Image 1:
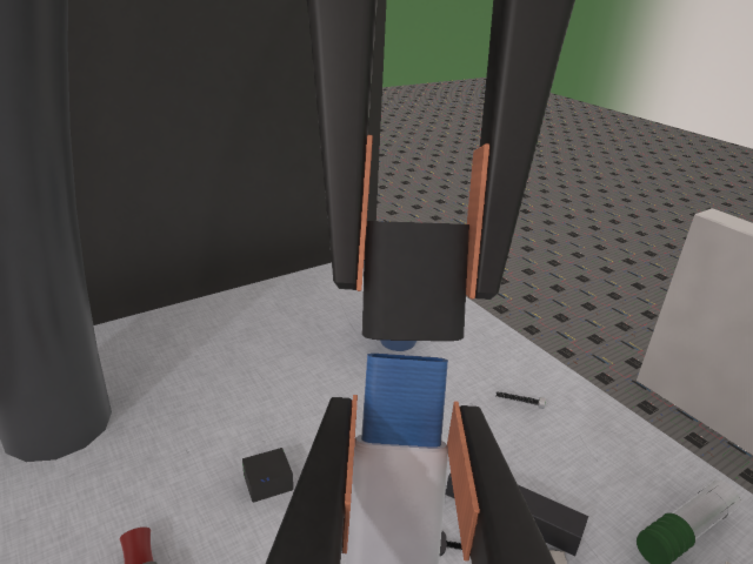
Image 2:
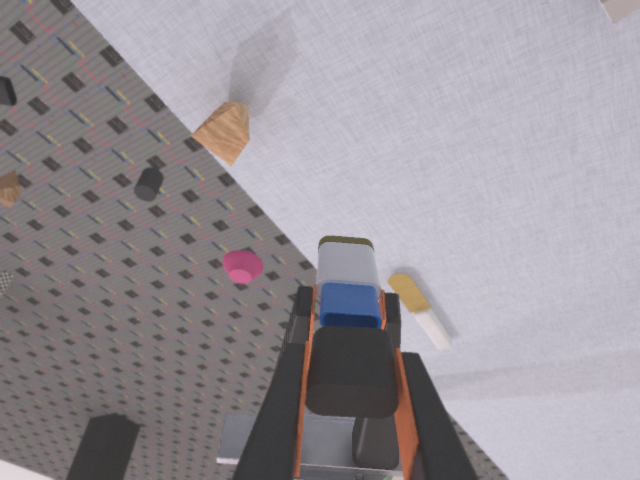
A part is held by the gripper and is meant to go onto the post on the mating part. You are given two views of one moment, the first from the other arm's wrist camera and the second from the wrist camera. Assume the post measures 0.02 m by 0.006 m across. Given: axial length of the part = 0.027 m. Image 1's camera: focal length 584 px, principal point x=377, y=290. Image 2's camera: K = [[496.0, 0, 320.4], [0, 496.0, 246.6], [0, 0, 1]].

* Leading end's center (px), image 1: x=412, y=336
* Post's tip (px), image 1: x=407, y=357
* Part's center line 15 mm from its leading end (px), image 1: x=415, y=274
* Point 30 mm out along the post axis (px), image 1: x=417, y=235
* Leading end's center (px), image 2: x=352, y=340
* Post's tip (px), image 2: x=350, y=322
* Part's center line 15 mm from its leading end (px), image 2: x=351, y=371
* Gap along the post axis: 5.7 mm
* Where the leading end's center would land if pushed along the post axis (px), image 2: x=351, y=331
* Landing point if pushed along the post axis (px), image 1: x=411, y=360

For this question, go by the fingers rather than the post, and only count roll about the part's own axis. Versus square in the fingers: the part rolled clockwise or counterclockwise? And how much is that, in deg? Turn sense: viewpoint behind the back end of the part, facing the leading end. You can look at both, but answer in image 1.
4° counterclockwise

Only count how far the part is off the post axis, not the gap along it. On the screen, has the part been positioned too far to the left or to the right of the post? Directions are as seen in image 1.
It has been positioned too far to the right.

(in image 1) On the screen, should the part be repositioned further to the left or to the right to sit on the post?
It should be repositioned further to the left.

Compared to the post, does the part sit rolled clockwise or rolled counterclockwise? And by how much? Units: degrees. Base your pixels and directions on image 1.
4° counterclockwise

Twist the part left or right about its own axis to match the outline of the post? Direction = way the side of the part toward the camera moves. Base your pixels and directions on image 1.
Left

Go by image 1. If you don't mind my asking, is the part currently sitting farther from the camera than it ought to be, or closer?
closer

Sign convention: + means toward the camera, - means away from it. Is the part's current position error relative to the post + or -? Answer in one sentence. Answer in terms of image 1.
The error is +.

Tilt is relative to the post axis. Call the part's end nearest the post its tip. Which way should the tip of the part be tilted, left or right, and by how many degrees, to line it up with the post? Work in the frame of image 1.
Left, 2 degrees

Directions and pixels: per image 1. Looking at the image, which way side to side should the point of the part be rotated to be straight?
Left

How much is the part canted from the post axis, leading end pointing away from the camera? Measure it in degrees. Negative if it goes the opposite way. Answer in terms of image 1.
2

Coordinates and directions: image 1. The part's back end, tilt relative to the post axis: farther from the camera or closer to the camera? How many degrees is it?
2° closer

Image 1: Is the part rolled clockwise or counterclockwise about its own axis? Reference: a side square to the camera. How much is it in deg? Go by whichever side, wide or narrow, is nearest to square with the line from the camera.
9° counterclockwise

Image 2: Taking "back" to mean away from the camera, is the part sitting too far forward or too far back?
too far back
